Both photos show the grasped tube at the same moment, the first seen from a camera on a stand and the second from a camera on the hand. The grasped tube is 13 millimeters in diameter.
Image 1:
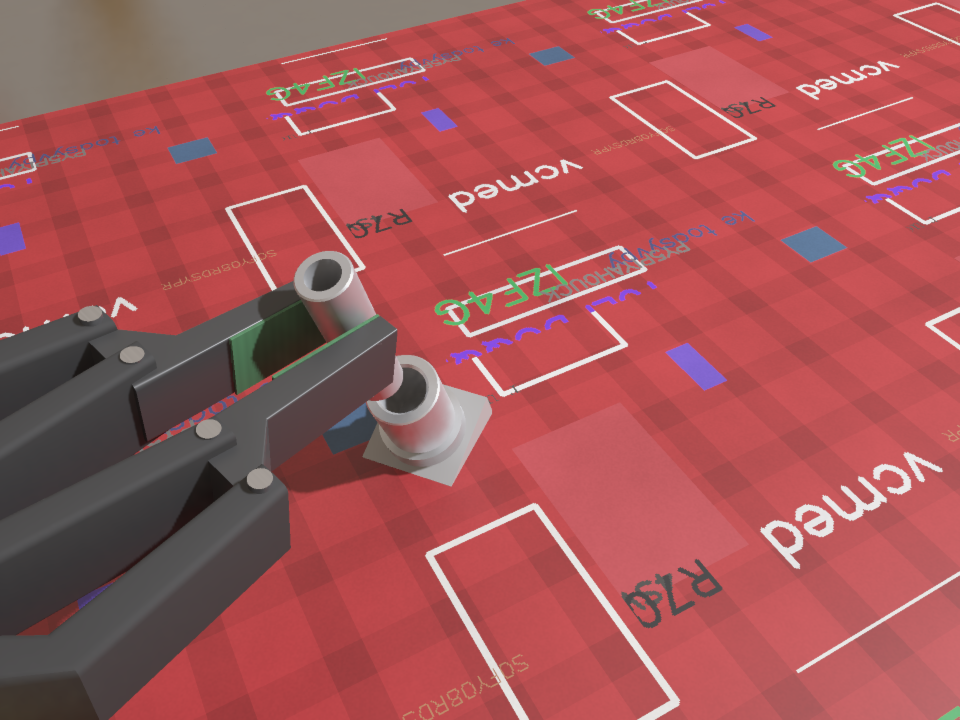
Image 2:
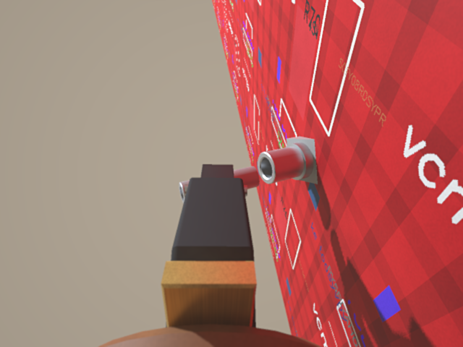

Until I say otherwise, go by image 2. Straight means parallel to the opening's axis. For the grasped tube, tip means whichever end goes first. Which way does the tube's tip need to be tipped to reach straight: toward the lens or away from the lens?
Away from the lens, by 4.2°.
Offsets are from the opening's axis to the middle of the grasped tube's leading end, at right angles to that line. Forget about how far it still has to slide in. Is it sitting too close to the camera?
Yes
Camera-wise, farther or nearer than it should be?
Nearer
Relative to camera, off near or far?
Near
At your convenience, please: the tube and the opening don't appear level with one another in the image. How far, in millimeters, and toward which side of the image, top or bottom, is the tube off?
Toward the bottom, 3.4 mm
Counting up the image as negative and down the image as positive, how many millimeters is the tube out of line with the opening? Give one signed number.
+3.4 mm
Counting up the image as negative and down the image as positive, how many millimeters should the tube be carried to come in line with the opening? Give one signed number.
-3.4 mm
